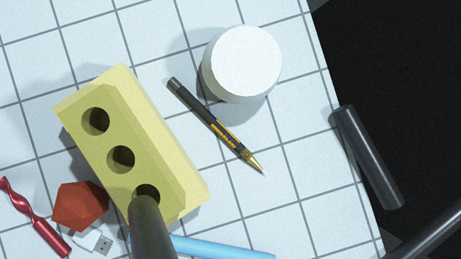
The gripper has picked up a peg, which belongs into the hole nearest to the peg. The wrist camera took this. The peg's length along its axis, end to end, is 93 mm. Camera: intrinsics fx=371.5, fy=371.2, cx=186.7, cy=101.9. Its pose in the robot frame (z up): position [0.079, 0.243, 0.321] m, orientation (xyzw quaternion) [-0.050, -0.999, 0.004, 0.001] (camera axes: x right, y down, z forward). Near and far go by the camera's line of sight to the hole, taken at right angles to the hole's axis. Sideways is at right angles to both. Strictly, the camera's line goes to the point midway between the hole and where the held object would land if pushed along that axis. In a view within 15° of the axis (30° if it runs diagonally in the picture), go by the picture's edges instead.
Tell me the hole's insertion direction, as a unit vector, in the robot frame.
[0.00, 0.00, -1.00]

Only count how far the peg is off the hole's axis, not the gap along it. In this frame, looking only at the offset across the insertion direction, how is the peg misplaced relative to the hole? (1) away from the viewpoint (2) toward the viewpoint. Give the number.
1

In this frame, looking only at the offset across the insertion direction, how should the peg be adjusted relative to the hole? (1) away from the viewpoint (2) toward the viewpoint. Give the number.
2

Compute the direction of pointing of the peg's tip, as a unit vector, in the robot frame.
[0.18, -0.03, -0.98]

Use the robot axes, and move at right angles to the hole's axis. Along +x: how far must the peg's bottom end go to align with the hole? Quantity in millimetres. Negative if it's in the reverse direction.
0

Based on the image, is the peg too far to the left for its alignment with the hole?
No

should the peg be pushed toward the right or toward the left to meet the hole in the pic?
toward the left

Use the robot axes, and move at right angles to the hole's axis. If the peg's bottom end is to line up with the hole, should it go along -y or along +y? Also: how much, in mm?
-y, 2 mm

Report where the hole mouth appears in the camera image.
[145, 198]

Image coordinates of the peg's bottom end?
[142, 209]

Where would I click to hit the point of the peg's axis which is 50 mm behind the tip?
[150, 242]

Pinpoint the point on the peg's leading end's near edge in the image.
[147, 197]

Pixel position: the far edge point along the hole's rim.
[140, 211]

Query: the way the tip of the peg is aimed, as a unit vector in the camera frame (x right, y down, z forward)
[-0.19, -0.01, 0.98]

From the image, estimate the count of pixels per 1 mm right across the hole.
1.6

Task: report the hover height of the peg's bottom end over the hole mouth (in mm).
17 mm

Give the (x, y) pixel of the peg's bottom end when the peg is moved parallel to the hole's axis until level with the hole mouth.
[146, 202]

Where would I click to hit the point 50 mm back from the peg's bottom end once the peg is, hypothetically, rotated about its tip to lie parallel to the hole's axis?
[129, 241]

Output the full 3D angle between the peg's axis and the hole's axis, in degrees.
11 deg
